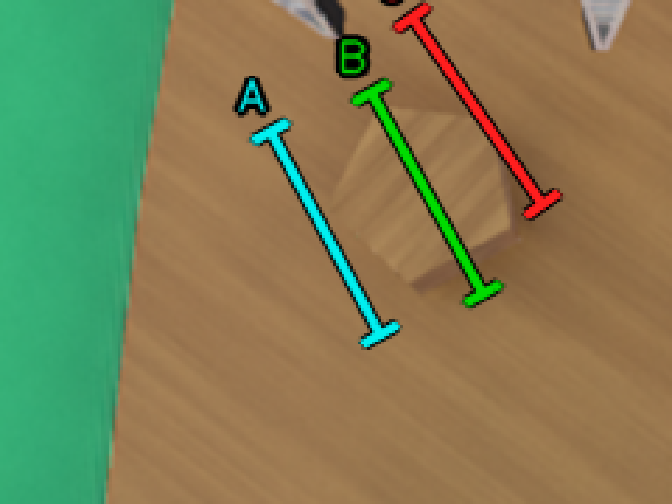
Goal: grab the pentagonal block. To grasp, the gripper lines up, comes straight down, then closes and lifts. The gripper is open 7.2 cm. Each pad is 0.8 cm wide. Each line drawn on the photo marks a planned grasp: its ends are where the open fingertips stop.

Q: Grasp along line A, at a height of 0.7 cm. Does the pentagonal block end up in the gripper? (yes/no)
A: no
